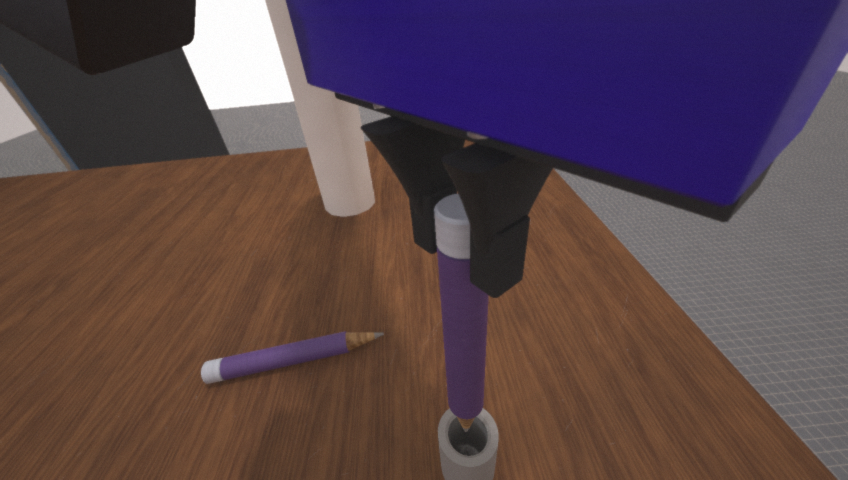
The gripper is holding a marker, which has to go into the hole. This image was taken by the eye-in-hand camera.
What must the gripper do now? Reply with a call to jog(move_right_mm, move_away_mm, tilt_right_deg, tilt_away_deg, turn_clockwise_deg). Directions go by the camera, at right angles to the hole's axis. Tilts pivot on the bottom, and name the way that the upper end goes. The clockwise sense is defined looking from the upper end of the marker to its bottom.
jog(0.9, -0.3, 0, 0, 0)
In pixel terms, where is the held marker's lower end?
(466, 430)
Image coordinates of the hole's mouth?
(467, 432)
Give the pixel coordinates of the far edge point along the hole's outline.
(467, 412)
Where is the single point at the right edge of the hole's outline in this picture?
(487, 434)
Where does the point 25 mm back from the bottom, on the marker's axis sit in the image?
(465, 406)
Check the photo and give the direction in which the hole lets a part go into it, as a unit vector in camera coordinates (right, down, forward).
[0.08, 0.80, 0.59]
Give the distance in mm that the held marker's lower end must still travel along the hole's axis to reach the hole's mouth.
1.6 mm
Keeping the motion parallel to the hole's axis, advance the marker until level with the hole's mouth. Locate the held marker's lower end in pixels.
(466, 431)
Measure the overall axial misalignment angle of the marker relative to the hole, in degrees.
0
